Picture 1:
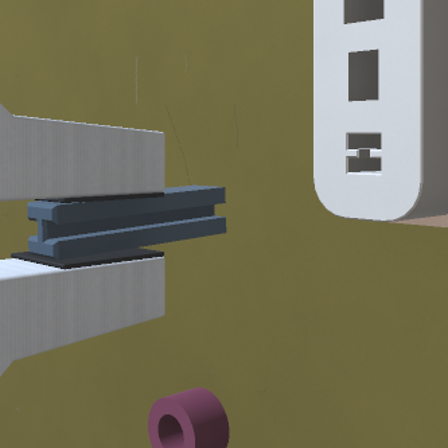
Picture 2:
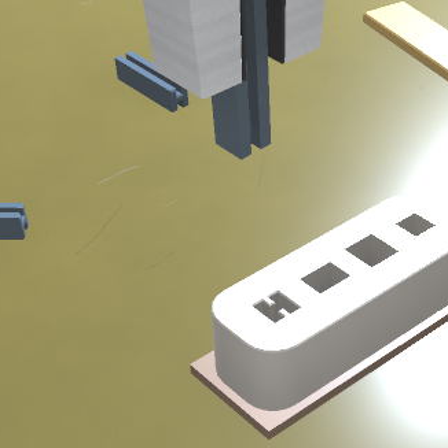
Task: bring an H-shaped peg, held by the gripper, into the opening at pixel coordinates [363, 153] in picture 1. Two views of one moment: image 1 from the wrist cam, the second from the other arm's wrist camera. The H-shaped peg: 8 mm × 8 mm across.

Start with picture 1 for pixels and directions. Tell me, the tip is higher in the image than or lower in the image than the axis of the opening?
Lower

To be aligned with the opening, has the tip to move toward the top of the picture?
Yes

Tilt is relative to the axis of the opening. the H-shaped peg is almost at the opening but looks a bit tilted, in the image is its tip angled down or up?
its tip is angled up.

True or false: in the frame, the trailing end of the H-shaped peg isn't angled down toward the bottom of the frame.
False

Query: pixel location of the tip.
[212, 208]

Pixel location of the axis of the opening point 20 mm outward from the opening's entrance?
[305, 154]

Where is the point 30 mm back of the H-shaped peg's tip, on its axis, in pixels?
[69, 226]

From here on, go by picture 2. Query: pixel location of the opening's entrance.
[276, 306]

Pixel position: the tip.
[243, 146]

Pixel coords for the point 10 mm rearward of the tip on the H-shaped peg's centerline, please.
[240, 97]

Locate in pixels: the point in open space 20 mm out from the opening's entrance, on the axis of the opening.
[276, 238]

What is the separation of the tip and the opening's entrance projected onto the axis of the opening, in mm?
46.1 mm

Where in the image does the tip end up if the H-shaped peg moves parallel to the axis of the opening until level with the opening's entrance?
[248, 322]

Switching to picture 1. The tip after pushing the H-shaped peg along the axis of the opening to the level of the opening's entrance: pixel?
[363, 196]

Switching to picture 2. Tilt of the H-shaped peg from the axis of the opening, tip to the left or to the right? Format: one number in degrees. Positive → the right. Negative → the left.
2

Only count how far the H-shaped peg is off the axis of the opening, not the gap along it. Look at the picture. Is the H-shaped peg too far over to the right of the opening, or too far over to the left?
left

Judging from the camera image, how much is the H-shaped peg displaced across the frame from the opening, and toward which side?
7.0 mm toward the left
